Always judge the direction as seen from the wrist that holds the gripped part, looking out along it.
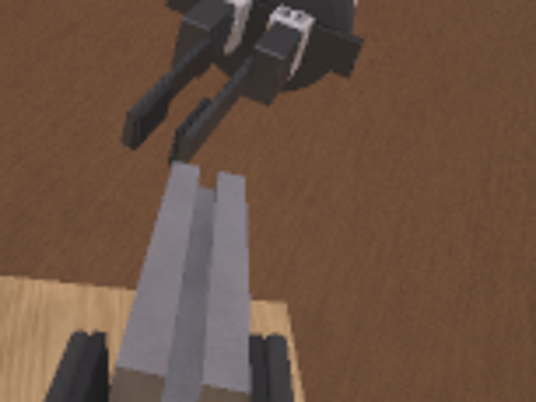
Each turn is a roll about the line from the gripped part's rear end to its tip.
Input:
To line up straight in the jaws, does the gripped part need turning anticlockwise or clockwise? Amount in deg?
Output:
anticlockwise, 12.7 degrees
